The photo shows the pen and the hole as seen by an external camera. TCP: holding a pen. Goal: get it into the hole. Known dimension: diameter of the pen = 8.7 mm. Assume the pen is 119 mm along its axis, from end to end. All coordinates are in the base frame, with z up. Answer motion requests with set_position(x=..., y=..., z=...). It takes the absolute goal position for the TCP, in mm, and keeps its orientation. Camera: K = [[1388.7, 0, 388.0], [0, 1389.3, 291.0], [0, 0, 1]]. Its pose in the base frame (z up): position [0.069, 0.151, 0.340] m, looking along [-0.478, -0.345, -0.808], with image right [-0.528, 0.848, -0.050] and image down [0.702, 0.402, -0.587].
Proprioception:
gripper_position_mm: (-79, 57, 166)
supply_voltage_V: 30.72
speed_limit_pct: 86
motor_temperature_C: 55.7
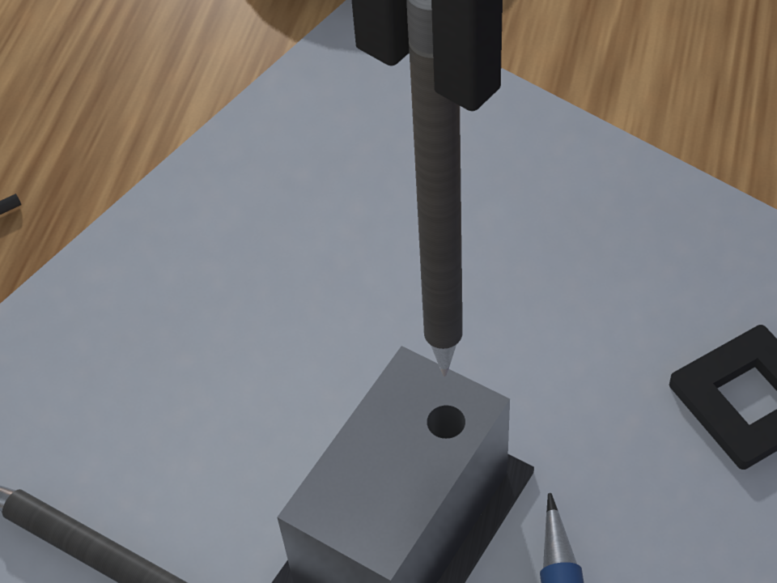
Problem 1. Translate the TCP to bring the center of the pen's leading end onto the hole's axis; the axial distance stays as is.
set_position(x=-79, y=57, z=166)

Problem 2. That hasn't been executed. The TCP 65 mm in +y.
set_position(x=-79, y=122, z=166)
